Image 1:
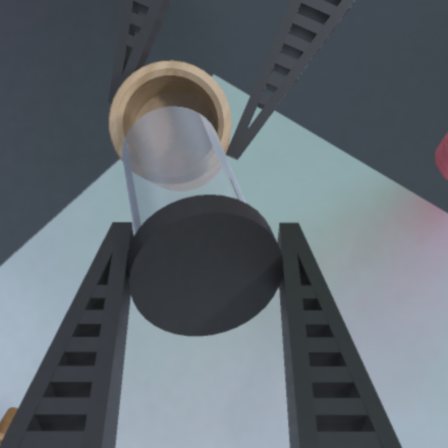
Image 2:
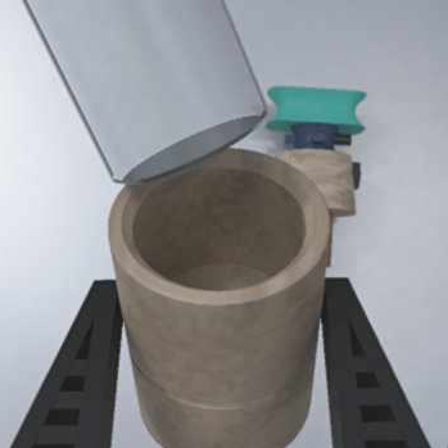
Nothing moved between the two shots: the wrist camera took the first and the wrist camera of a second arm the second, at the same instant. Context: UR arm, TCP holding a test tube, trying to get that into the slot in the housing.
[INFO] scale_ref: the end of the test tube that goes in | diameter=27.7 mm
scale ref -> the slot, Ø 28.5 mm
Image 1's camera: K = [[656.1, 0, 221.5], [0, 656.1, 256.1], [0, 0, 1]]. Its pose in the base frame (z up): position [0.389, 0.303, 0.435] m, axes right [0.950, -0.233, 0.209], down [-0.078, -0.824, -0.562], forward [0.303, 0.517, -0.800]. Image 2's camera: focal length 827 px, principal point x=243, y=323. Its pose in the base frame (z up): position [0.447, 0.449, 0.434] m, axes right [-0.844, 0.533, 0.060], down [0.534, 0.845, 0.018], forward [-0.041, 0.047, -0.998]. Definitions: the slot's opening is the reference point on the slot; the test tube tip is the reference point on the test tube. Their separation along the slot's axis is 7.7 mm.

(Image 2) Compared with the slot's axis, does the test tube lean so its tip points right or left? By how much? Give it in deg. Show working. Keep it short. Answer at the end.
Tip at x=192, y=149
20 mm back along its center line: x=137, y=28
If it were straight, that would be at x=185, y=38
The difference has a component of 49.6 px left
At about 6.81 px/mm, that's 49.6 / 6.81 = 7.3 mm
Its tail end leans asin(7.3 / 20) = 21° that way, so its tip points right
Final answer: right, 21 degrees

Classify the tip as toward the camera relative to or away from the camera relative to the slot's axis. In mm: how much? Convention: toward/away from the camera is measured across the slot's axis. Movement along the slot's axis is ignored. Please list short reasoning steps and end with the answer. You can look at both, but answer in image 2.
Tip at x=192, y=149, slot at x=219, y=217
Gap along the axis ≈ 7.7 mm
Pushed straight in, it lands at x=194, y=185
Its miss has a component of 33.7 px away from the camera
Scale that way ≈ 4.15 px/mm
Offset = 33.7 / 4.15 = 8.1 mm
Final answer: away, 8.1 mm

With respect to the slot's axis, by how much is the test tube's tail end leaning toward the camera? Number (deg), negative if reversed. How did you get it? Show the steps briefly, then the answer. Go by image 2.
If it were straight, the test tube would be seen about 51° from end-on
It's seen about 80° from end-on
Its tail end leans 80 - 51 = 29° away from the camera, so its tip points toward the camera
Final answer: -29

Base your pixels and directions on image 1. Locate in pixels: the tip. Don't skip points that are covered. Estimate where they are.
x=170, y=150

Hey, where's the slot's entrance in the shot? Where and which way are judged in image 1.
x=170, y=122

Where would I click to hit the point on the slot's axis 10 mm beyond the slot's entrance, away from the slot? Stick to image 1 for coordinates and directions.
x=167, y=117

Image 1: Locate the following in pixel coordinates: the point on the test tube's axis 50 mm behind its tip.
x=200, y=252

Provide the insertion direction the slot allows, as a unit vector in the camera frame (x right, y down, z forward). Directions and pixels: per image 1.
[-0.01, -0.06, 1.00]

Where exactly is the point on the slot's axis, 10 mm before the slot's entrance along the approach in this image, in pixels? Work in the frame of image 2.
x=217, y=170

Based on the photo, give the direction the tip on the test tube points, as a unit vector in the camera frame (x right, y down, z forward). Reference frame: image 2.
[0.39, 0.84, 0.38]

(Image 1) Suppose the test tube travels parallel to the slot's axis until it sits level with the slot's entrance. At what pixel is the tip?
x=172, y=153

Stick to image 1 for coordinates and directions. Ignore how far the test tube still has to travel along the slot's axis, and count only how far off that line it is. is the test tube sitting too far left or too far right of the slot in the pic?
too far right

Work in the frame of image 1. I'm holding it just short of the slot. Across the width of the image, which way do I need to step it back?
To the left.
